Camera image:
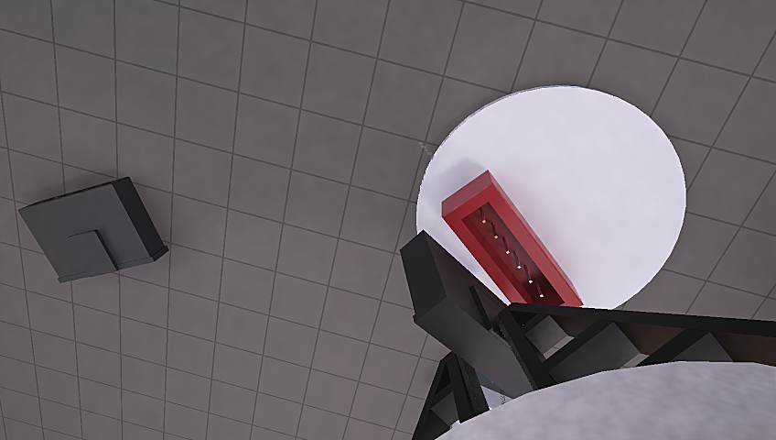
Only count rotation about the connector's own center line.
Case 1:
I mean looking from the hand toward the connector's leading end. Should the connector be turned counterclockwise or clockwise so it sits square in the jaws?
clockwise
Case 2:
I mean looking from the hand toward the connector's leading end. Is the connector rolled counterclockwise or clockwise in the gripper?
counterclockwise
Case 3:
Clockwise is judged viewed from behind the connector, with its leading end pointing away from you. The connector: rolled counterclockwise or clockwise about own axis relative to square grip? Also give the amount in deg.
3° counterclockwise
